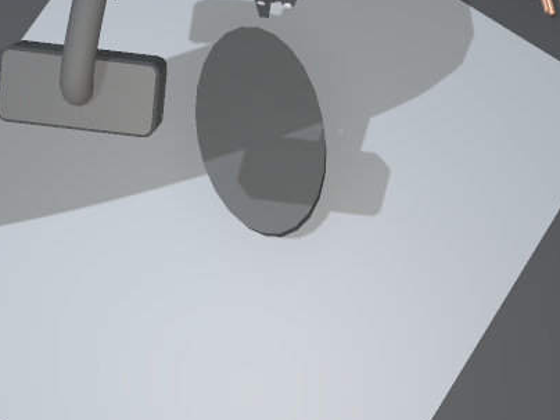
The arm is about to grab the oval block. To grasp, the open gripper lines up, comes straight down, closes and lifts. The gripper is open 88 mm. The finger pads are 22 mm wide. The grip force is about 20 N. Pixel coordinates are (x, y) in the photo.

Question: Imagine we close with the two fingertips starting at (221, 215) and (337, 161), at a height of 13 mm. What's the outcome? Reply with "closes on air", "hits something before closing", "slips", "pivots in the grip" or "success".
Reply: success
